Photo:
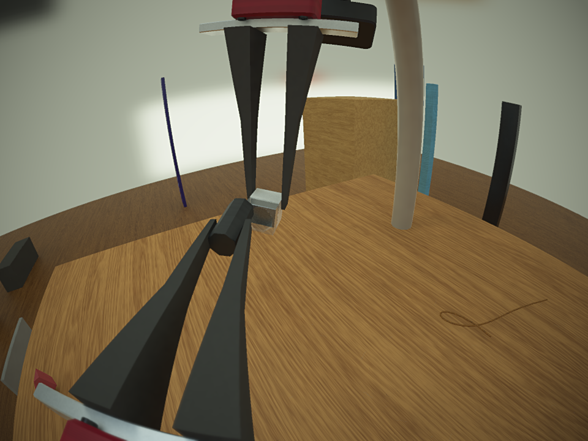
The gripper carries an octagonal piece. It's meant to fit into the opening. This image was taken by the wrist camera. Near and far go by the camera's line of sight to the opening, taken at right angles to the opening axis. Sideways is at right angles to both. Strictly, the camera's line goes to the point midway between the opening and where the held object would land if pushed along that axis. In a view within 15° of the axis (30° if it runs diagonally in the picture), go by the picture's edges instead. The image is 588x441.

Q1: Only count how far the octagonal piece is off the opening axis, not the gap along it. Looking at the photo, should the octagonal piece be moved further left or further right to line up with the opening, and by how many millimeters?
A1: Further right, 12.9 mm
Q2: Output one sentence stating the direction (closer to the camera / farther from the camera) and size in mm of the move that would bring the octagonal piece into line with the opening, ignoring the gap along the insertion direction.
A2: Move it 1.6 mm farther from the camera.
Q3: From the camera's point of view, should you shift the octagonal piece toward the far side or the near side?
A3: The far side
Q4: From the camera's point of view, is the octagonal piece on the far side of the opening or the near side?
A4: The near side
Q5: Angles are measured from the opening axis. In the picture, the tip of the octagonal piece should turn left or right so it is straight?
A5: right
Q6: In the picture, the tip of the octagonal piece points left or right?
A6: left
